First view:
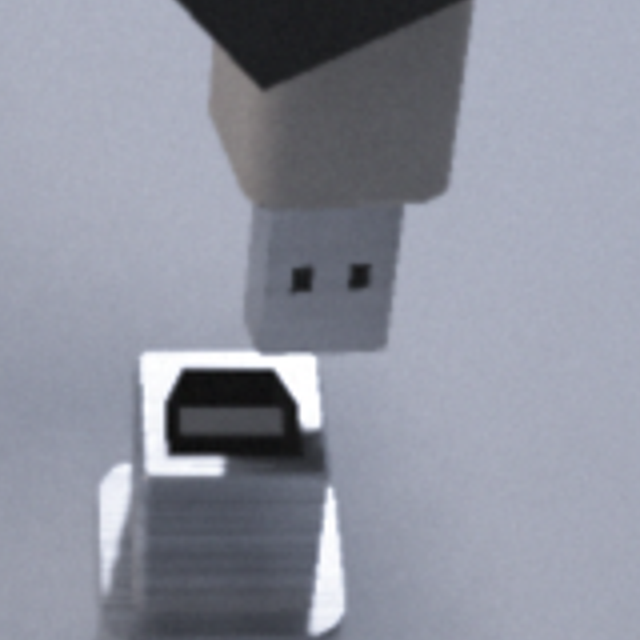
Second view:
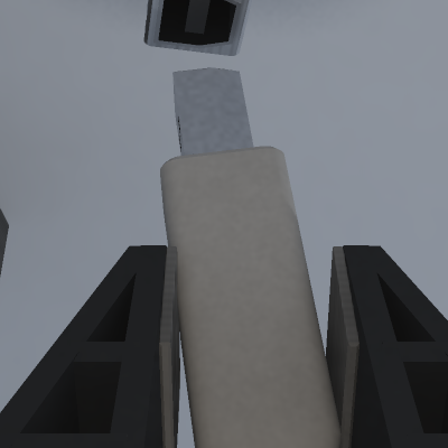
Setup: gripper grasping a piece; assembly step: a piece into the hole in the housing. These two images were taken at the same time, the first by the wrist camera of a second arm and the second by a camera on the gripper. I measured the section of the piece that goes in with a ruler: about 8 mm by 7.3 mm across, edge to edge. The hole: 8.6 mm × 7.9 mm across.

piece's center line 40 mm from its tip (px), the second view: (264, 437)
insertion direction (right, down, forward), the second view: [0.04, -0.84, 0.54]

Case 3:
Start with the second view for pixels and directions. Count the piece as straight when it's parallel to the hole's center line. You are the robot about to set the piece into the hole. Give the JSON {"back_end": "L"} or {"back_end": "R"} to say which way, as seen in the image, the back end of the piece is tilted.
{"back_end": "R"}

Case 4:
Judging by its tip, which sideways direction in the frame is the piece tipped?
Left
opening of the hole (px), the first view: (232, 412)

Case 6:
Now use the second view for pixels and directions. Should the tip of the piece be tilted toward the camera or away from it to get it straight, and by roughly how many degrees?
Away from the camera, 2°
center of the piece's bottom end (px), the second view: (206, 88)

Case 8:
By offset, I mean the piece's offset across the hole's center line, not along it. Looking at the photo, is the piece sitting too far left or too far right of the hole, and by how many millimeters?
Too far right, 1.5 mm
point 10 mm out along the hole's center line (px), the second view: (192, 90)
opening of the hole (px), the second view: (197, 19)
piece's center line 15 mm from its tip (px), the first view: (330, 110)

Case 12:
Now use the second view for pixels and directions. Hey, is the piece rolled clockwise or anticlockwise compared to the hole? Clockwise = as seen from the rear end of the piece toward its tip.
anticlockwise

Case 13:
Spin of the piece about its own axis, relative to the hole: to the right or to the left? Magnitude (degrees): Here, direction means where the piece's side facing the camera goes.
left, 8°
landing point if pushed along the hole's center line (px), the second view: (208, 47)
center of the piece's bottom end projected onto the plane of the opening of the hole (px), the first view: (300, 390)
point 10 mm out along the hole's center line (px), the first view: (242, 297)
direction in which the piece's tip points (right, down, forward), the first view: [-0.11, 0.83, 0.55]

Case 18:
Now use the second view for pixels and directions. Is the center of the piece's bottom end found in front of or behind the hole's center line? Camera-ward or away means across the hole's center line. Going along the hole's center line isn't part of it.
behind
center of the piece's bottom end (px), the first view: (308, 323)
